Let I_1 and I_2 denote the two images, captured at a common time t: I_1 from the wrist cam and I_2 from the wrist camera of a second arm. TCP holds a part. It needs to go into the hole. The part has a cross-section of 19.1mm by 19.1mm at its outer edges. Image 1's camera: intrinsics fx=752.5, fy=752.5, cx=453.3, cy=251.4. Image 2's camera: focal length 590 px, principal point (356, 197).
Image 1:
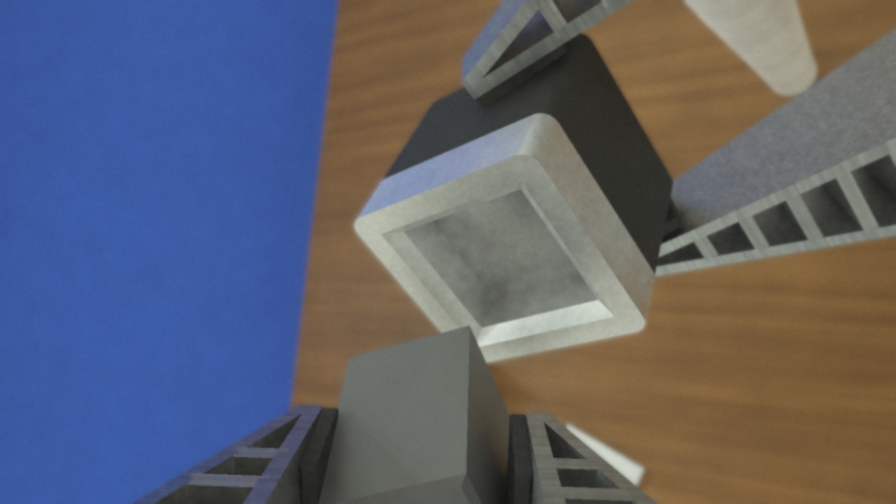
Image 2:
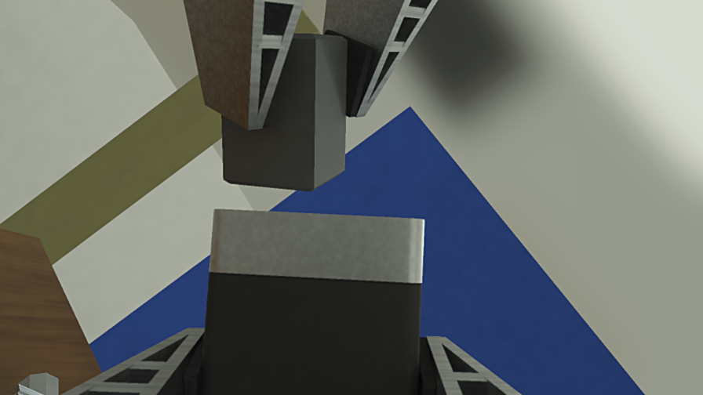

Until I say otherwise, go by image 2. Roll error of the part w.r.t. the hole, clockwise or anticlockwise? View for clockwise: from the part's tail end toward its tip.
Clockwise

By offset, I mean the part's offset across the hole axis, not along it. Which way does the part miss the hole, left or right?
left

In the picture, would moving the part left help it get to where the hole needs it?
No

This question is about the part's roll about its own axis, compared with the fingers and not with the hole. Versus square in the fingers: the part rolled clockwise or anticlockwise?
Anticlockwise

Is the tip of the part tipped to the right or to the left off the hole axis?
Right

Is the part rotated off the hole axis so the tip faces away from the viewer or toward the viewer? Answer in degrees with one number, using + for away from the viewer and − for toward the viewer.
20

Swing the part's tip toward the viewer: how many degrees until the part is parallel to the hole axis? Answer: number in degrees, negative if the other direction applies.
20

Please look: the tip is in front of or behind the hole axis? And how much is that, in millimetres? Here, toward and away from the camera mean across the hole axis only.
Behind, 17 mm
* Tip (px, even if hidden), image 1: (432, 383)
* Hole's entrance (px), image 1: (495, 274)
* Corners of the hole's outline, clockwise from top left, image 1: (398, 240), (516, 198), (595, 309), (477, 337)
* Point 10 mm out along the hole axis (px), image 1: (474, 324)
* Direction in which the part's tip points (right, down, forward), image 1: [0.03, -0.54, 0.84]
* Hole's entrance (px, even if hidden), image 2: (326, 220)
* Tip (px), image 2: (287, 179)
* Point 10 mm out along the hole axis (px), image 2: (329, 165)
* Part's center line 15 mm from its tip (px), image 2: (287, 106)
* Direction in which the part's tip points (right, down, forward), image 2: [-0.03, 0.97, 0.24]
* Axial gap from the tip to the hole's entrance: 9 mm
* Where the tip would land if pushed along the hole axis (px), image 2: (284, 223)
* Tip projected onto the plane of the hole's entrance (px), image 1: (451, 339)

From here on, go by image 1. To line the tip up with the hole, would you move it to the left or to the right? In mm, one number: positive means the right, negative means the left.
2

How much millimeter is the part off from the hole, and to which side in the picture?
2 mm to the left

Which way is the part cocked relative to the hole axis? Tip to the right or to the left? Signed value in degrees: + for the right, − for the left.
-13

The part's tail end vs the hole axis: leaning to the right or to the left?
Right
